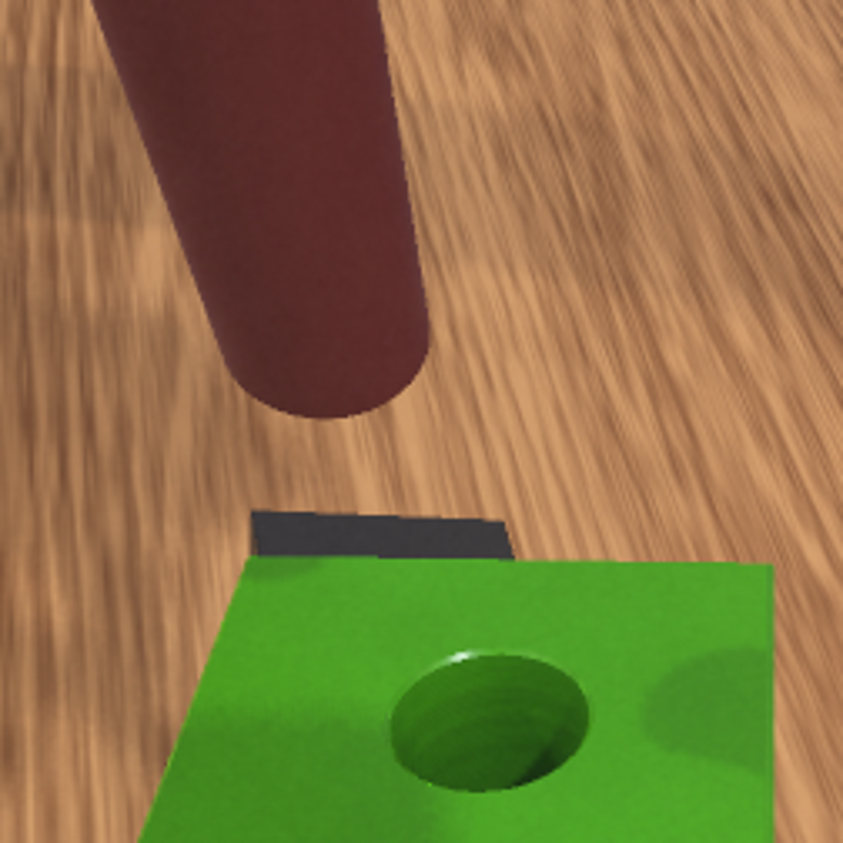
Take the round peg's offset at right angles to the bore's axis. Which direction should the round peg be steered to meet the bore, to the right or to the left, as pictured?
It should be steered to the right.
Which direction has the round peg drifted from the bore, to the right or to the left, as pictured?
It has drifted to the left.
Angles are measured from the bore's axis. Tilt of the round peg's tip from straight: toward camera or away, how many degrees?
Away, 21.9°
